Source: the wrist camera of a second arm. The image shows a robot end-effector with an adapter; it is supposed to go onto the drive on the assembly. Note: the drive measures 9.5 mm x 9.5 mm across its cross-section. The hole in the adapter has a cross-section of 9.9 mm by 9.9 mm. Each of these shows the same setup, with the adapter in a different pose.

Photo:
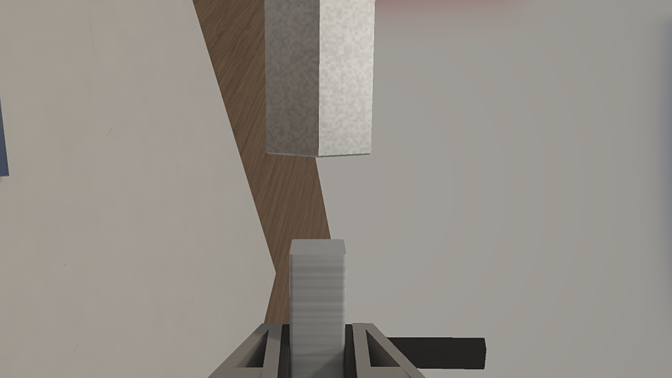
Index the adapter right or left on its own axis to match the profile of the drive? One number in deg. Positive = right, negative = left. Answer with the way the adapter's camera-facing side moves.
0
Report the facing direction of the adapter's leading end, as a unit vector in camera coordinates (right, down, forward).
[-0.01, 0.98, 0.17]

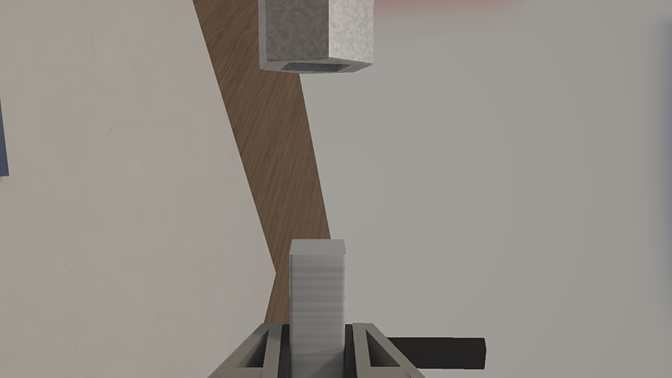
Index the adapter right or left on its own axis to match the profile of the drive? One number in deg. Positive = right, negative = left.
-13
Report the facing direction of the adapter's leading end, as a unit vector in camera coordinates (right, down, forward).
[0.00, 0.99, 0.11]

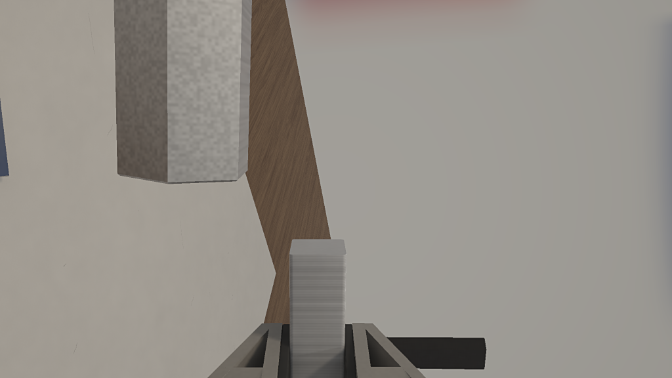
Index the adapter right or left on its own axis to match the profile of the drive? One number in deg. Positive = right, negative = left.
0
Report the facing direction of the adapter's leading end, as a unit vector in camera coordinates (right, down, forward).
[-0.06, 0.98, 0.17]

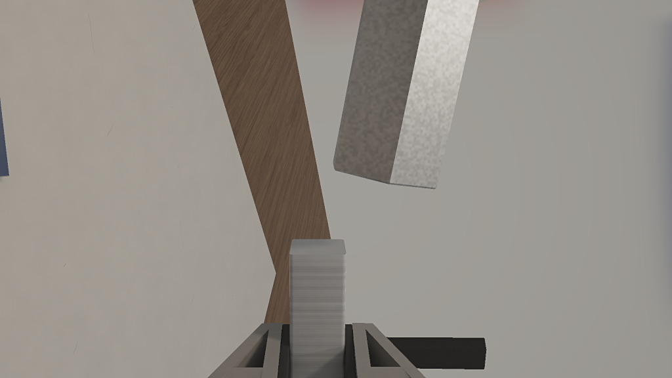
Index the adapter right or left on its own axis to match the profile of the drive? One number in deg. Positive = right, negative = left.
1
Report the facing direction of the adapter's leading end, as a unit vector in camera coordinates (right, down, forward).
[-0.19, 0.97, 0.15]

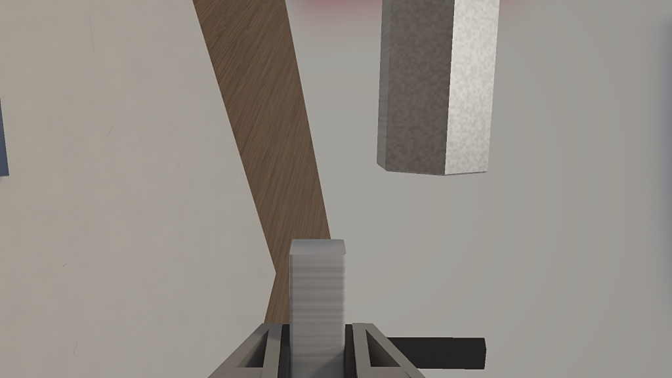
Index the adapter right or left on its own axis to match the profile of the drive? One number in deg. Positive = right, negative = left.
-2
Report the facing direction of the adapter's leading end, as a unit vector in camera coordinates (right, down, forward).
[-0.02, 0.99, 0.16]
